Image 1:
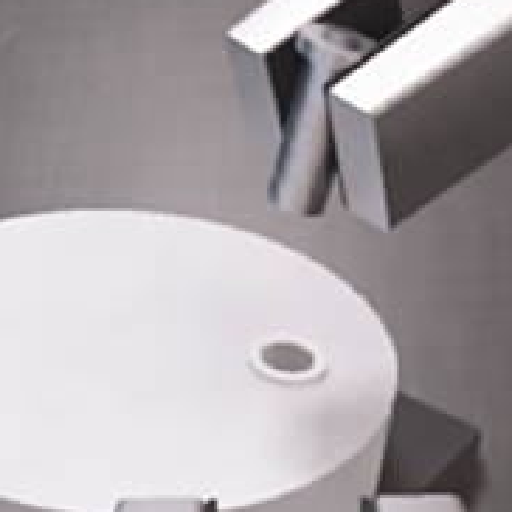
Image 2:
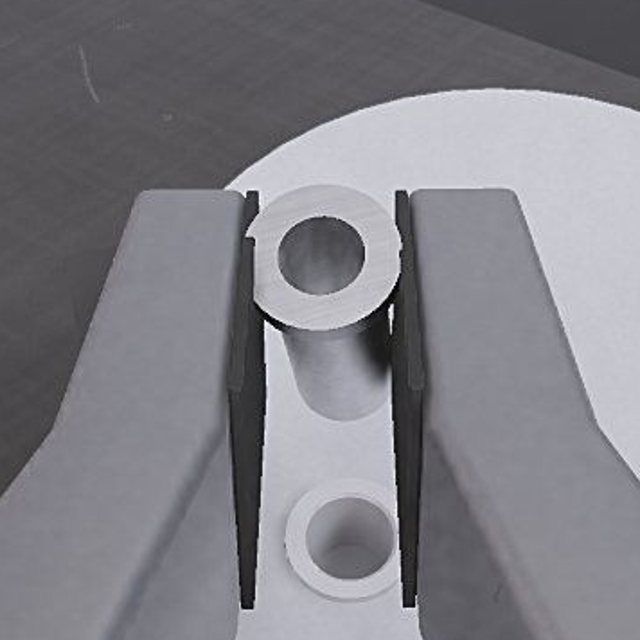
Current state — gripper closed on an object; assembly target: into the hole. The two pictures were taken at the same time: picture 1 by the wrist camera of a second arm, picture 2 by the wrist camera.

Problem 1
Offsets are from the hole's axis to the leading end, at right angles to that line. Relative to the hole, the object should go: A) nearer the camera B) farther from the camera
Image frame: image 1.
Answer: B

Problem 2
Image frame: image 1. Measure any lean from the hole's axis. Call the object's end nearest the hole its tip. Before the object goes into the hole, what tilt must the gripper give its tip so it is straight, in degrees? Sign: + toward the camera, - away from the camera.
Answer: -2.8°

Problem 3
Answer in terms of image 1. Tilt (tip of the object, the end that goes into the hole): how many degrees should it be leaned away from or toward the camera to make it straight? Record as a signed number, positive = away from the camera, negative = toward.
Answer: 2.8°
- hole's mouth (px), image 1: x=288, y=356
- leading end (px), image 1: x=295, y=201
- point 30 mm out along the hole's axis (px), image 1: x=312, y=169
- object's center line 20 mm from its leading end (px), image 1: x=339, y=55
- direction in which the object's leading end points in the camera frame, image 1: [-0.28, 0.74, 0.62]
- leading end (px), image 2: x=345, y=373
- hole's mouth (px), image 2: x=349, y=536
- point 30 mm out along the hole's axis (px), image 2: x=350, y=378
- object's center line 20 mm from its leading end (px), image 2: x=323, y=266
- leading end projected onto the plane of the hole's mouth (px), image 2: x=345, y=510
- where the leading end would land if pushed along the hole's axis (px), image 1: x=276, y=362

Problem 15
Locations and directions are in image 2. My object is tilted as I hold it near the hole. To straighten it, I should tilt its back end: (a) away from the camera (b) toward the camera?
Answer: a

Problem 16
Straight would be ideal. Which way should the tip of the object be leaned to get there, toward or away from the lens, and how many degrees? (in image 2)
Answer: Toward the lens, 8.5°
